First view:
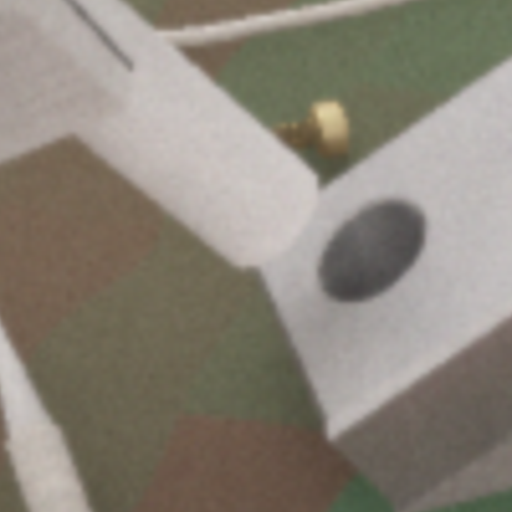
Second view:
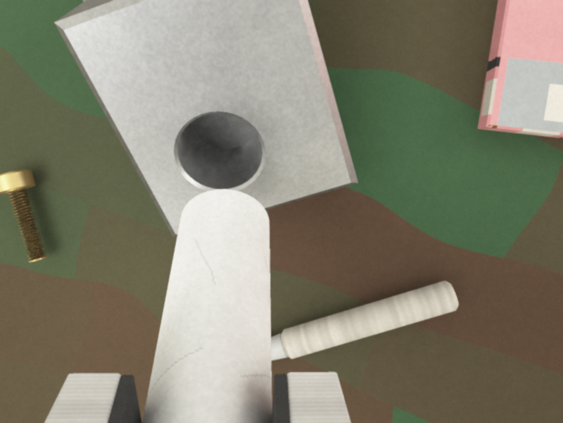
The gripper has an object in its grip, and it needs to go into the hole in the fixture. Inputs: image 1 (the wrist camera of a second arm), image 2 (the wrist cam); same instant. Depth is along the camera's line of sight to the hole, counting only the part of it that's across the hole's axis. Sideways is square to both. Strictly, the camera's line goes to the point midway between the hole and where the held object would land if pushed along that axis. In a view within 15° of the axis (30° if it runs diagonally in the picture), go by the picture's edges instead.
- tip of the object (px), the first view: (270, 215)
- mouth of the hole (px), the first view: (369, 249)
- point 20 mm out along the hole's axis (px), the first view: (296, 164)
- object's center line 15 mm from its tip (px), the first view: (198, 154)
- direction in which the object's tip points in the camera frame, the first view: [0.54, 0.51, 0.66]
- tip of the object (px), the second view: (225, 223)
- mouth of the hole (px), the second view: (220, 154)
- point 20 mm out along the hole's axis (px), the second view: (213, 206)
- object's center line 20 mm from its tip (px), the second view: (218, 307)
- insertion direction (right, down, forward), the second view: [-0.04, -0.54, 0.84]
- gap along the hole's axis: 14.5 mm
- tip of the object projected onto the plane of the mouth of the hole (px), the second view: (228, 185)
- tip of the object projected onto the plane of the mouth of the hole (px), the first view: (323, 275)

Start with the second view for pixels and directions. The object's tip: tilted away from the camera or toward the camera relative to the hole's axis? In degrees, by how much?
toward, 8 degrees

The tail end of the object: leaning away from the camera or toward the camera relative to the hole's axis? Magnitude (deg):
away, 8 degrees

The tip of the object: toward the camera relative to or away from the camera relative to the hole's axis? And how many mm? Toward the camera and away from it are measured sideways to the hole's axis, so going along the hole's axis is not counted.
away, 7.3 mm
